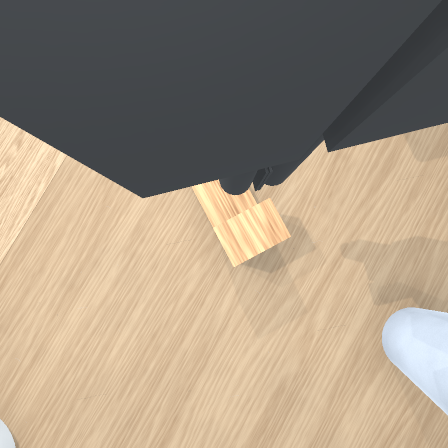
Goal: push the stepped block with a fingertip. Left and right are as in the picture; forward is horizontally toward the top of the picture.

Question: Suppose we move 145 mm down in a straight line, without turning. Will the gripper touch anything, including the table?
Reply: Yes.
